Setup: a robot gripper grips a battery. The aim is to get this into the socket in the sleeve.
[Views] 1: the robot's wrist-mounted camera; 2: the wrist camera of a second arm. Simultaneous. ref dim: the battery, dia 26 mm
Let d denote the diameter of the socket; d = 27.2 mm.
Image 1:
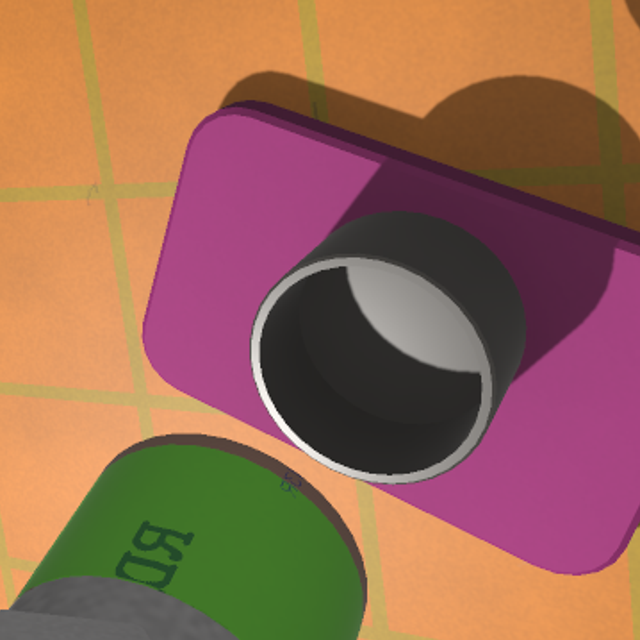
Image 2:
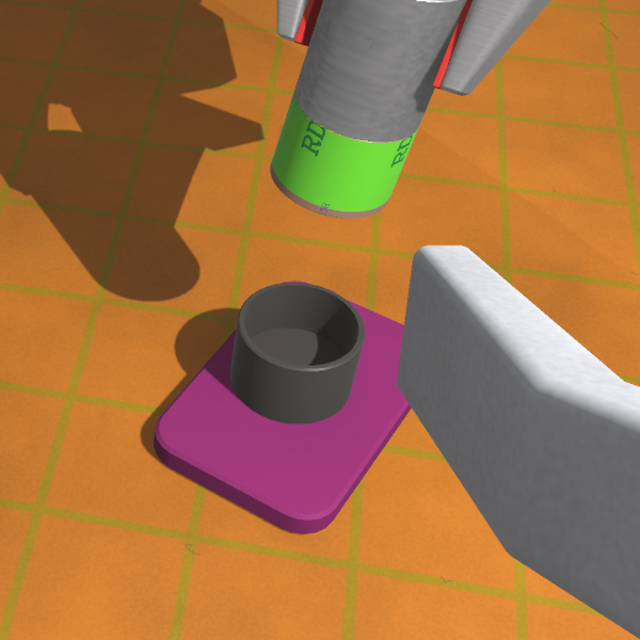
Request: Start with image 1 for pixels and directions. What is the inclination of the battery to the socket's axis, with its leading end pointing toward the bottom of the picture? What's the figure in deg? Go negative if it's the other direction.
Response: -7
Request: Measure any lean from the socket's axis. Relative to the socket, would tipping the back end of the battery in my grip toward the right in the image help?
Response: No
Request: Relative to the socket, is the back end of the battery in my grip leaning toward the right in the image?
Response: Yes
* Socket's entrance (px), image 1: (364, 372)
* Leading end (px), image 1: (222, 553)
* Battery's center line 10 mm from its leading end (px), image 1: (185, 630)
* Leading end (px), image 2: (329, 182)
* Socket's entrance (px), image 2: (301, 324)
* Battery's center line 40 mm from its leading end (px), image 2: (390, 13)
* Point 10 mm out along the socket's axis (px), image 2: (307, 293)
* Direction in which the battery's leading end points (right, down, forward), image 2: [-0.13, 0.71, 0.69]
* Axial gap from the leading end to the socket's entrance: 43.1 mm
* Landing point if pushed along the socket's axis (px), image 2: (300, 324)
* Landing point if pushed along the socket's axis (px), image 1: (363, 371)
